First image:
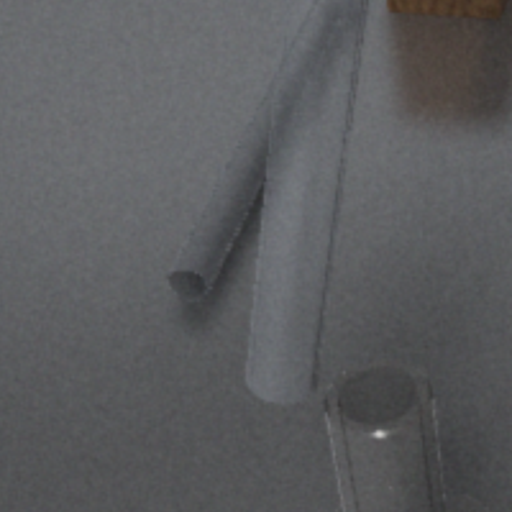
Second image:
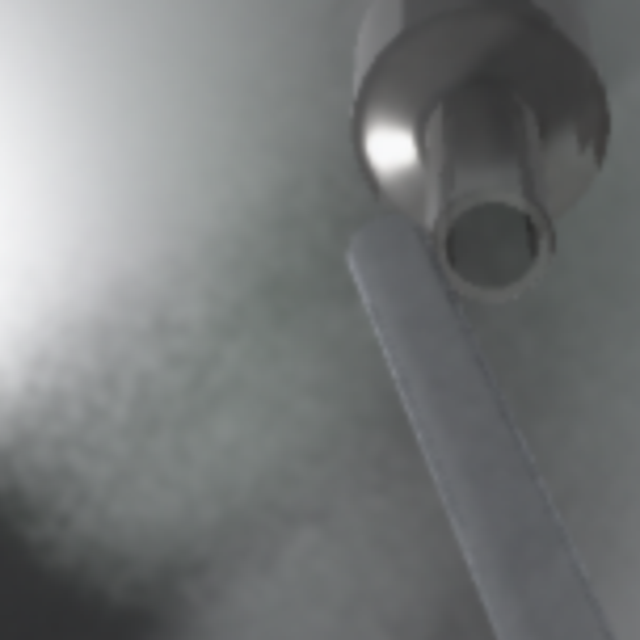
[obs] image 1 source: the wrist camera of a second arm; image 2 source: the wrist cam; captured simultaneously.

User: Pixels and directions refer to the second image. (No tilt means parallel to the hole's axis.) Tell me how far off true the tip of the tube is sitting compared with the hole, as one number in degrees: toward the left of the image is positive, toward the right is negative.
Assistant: 12°

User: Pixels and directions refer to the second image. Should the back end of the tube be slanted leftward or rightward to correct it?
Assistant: It should be slanted leftward.

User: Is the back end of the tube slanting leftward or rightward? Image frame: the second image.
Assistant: It slants rightward.

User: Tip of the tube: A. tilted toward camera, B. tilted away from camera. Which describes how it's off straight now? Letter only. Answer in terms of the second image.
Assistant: A

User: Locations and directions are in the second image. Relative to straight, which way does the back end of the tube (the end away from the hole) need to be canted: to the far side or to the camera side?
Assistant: Camera side

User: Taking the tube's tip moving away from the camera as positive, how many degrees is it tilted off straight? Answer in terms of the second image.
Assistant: -6°

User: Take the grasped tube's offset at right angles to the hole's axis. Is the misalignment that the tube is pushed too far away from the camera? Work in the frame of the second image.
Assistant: No

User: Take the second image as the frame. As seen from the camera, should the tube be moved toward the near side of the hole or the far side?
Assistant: far

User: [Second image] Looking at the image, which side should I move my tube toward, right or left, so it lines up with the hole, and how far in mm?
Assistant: Right, 11 mm

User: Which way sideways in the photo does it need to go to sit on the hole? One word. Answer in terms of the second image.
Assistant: right

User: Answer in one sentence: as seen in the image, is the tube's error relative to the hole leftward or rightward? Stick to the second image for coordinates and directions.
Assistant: Its error is leftward.
